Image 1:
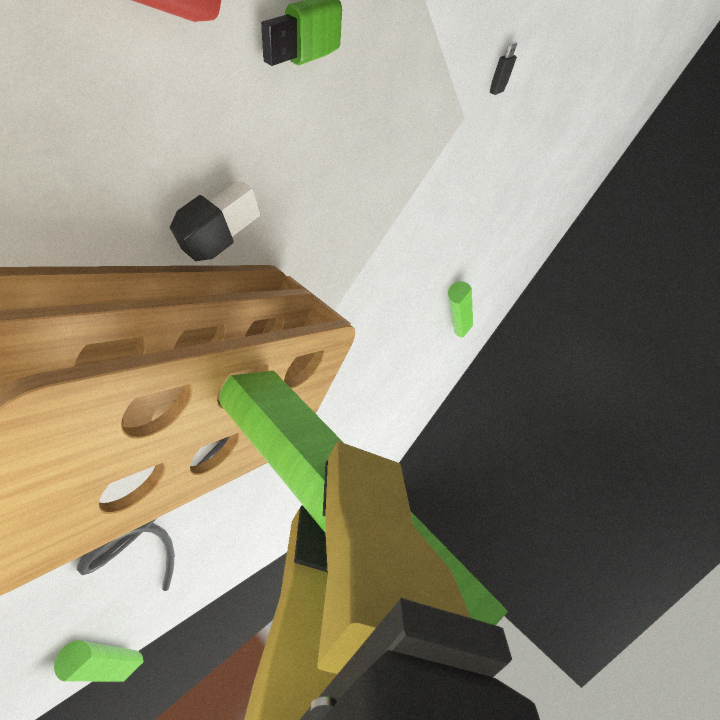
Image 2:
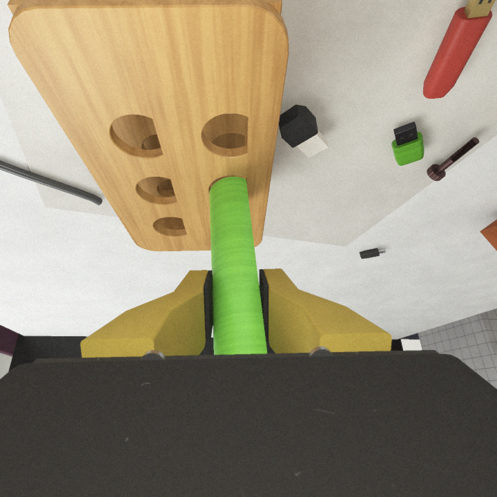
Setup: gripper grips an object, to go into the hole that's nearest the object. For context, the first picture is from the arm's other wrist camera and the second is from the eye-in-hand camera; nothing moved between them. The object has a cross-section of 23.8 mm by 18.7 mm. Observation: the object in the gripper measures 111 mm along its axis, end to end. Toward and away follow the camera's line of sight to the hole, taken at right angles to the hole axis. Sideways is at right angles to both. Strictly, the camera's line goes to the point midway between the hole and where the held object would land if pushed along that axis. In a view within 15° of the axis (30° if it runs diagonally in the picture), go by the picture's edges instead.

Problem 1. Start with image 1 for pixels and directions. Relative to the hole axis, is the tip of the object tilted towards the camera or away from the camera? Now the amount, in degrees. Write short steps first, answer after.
Tip at (247, 387)
30 mm back along its center line: (294, 438)
If it were straight, that would be at (302, 438)
The difference has a component of 4.5 px towards the camera
At about 0.96 px/mm, that's 4.5 / 0.96 = 4.7 mm
Its back end leans asin(4.7 / 30) = 9° that way, so its tip points away from the camera
Final answer: 9 deg away

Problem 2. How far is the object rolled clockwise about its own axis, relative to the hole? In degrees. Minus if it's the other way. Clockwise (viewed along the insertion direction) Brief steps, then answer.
Across its tip, its midline runs from (240, 406) to (255, 367)
Matched to the hole, that would run from (240, 406) to (255, 367)
So it's rolled about 0°
Final answer: 0

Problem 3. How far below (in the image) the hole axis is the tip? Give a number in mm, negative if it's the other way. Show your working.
Tip at (247, 387), hole at (244, 383)
Gap along the axis ≈ 2.2 mm
Pushed straight in, it lands at (244, 383)
Its miss has a component of 0.0 px up in the image
Scale that way ≈ 2.67 px/mm
Offset = 0.0 / 2.67 = 0.0 mm
Final answer: 0.0
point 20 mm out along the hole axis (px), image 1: (279, 416)
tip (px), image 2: (232, 194)
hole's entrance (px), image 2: (232, 190)
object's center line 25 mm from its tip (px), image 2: (235, 232)
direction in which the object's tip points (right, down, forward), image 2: [-0.07, -0.82, 0.57]
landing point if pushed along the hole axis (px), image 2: (232, 190)

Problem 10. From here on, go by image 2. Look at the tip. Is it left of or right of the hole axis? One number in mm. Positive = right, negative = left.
0.0
